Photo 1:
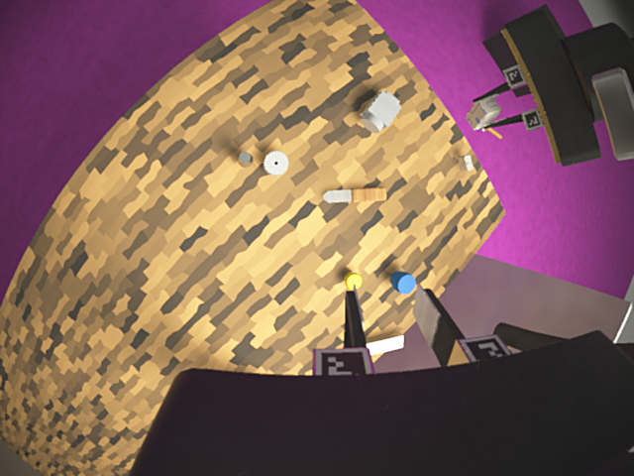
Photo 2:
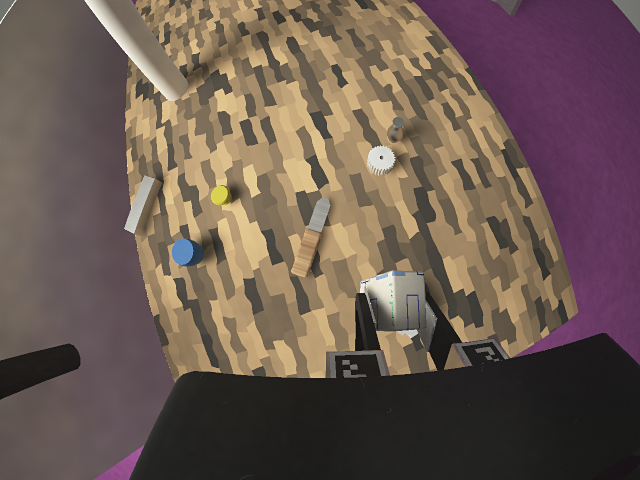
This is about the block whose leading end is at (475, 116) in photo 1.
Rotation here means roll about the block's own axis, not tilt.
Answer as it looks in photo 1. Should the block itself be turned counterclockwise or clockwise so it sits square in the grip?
clockwise
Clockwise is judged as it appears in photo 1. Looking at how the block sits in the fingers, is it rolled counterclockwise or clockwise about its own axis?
counterclockwise
